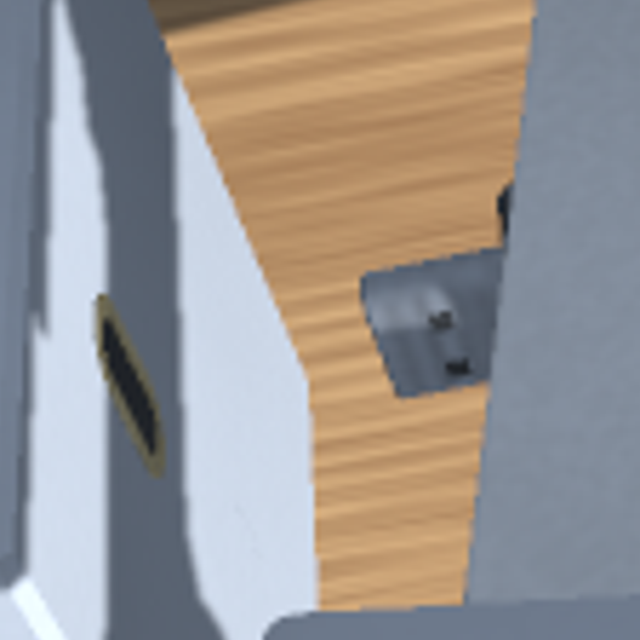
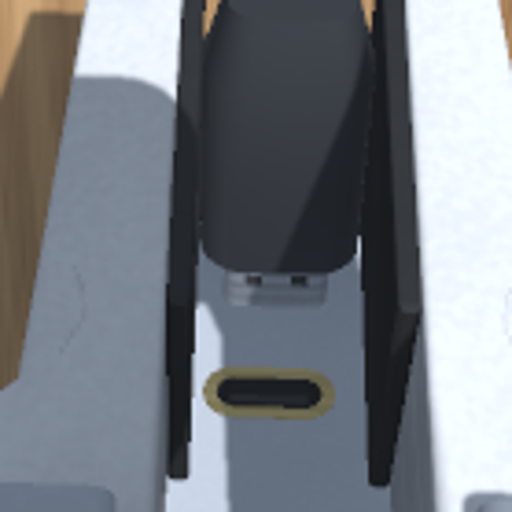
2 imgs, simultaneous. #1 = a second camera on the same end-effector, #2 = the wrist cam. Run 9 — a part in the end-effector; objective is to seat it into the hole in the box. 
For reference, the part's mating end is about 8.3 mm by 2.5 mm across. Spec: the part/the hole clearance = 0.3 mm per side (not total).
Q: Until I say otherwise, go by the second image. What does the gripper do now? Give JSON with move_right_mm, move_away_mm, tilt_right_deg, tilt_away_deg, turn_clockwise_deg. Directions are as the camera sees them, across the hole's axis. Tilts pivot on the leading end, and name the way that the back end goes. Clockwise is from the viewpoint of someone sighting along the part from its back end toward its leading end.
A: {"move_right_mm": 0.0, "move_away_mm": 0.1, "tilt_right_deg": 0, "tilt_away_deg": 0, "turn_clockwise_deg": 0}

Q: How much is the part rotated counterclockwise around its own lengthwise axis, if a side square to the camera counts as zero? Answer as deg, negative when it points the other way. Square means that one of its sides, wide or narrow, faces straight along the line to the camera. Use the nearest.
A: 3

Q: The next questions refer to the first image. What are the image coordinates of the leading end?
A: x=378, y=338

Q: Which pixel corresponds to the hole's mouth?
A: x=130, y=387

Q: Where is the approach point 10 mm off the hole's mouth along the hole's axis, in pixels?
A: x=337, y=345

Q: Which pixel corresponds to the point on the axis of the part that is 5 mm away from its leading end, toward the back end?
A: x=482, y=317

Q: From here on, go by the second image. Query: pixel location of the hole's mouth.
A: x=269, y=392

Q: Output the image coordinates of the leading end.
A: x=274, y=297

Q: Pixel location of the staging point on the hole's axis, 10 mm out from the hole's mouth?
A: x=273, y=313

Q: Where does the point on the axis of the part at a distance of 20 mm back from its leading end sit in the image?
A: x=285, y=112

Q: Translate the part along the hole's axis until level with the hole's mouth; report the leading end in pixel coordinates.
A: x=269, y=393

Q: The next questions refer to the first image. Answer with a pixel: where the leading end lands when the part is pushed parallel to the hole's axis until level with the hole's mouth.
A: x=130, y=388
